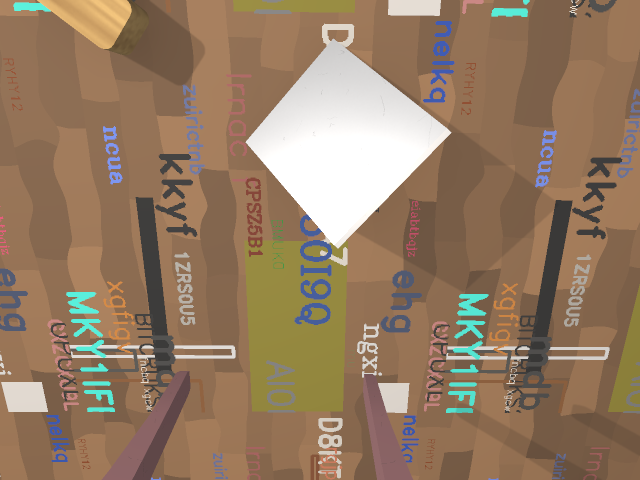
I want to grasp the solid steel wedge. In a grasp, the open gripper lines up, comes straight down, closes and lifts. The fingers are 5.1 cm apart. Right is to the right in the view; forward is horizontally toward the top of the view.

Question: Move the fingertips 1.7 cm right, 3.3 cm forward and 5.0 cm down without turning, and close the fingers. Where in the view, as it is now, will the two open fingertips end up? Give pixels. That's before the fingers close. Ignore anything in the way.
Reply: (263, 226) and (395, 229)

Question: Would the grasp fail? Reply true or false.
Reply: true

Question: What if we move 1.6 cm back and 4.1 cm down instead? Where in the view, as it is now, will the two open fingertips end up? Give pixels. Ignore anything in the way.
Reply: (223, 349) and (351, 352)
